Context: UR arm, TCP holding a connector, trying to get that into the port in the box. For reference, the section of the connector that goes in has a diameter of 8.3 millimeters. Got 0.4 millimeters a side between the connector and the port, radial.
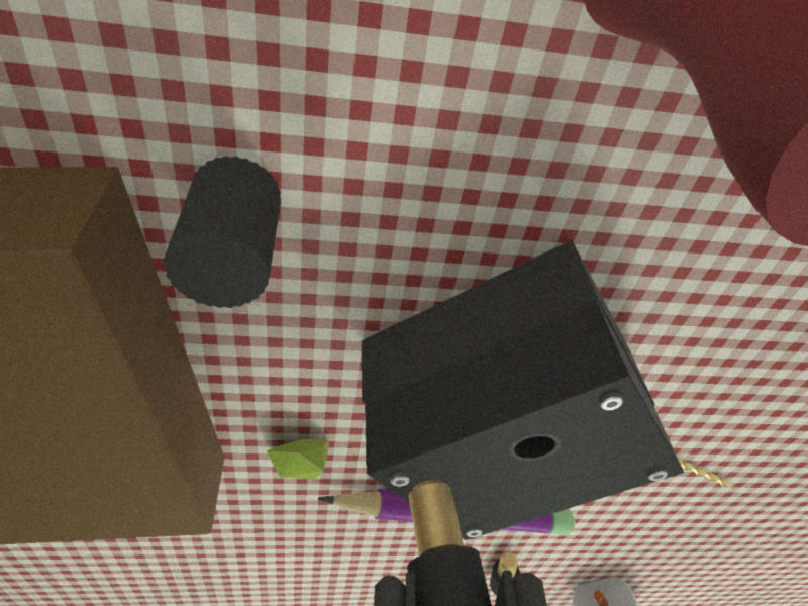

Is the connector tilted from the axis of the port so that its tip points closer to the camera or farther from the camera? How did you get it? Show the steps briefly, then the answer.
Tip at (428, 486)
20 mm back along its center line: (450, 596)
If it were straight, that would be at (439, 596)
The difference has a component of 2.7 px farther from the camera
At about 2.02 px/mm, that's 2.7 / 2.02 = 1.3 mm
Its back end leans asin(1.3 / 20) = 4° that way, so its tip points closer to the camera
=> Closer
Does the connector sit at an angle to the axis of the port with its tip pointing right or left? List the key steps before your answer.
Tip at (428, 486)
20 mm back along its center line: (450, 596)
If it were straight, that would be at (439, 596)
The difference has a component of 9.6 px right
At about 5.79 px/mm, that's 9.6 / 5.79 = 1.7 mm
Its back end leans asin(1.7 / 20) = 5° that way, so its tip points left
=> Left
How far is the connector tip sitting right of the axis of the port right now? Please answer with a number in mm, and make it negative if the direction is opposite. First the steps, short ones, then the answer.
Tip at (428, 486), port at (534, 447)
Gap along the axis ≈ 10.0 mm
Pushed straight in, it lands at (423, 442)
Its miss has a component of 108.2 px left
Scale that way ≈ 4.71 px/mm
Offset = 108.2 / 4.71 = 23.0 mm
=> -23.0
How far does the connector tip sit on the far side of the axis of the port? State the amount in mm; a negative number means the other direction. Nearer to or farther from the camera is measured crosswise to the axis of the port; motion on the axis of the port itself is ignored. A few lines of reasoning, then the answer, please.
Tip at (428, 486), port at (534, 447)
Gap along the axis ≈ 10.0 mm
Pushed straight in, it lands at (423, 442)
Its miss has a component of 22.7 px closer to the camera
Scale that way ≈ 2.43 px/mm
Offset = 22.7 / 2.43 = 9.3 mm
=> -9.3
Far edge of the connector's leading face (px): (430, 492)
